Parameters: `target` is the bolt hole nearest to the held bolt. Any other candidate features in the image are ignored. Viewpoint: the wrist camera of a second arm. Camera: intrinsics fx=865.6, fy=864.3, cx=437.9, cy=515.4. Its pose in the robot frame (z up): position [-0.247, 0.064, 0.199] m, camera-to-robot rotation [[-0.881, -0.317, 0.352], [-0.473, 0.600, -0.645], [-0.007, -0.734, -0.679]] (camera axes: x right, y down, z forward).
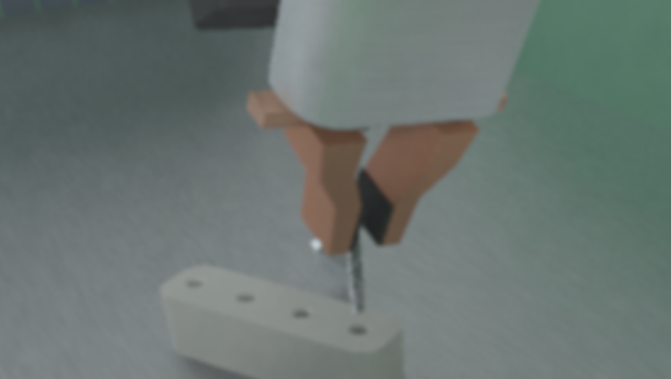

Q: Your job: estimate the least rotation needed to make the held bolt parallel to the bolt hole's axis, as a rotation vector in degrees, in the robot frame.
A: [0, 0, 0]

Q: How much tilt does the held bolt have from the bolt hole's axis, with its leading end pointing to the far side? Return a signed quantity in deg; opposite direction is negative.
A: 0

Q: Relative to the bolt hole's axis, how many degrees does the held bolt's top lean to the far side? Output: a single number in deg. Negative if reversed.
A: 0

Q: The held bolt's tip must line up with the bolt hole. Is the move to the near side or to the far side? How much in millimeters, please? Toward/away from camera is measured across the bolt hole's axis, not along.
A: 0.0 mm

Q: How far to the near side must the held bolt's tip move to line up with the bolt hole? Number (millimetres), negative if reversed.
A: 0.0

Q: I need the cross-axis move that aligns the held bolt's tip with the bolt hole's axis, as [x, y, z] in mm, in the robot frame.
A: [0.3, 0.2, 0.0]

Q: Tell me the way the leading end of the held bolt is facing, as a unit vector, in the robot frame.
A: [0.00, 0.00, -1.00]
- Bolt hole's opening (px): x=359, y=329
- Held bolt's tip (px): x=359, y=310
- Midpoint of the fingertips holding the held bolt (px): x=351, y=230
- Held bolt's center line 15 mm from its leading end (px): x=356, y=274
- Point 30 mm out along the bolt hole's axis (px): x=353, y=255
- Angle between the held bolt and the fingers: 22°
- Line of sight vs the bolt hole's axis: 60°
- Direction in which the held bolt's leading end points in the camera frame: [0.01, 0.73, 0.68]
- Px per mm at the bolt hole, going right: 2.6
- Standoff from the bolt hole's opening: 7.8 mm
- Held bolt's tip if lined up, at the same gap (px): x=358, y=310
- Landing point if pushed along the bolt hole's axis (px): x=360, y=329
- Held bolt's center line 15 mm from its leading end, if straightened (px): x=356, y=274
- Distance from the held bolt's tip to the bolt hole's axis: 0.3 mm
